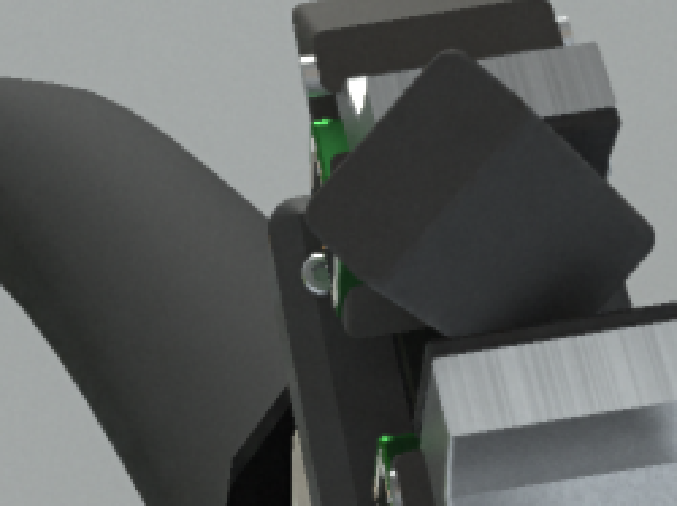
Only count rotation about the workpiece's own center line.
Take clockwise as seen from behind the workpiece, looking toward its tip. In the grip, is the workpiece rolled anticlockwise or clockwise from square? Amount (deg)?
32° clockwise
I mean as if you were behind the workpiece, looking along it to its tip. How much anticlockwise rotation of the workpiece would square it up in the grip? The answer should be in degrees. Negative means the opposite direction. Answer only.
32
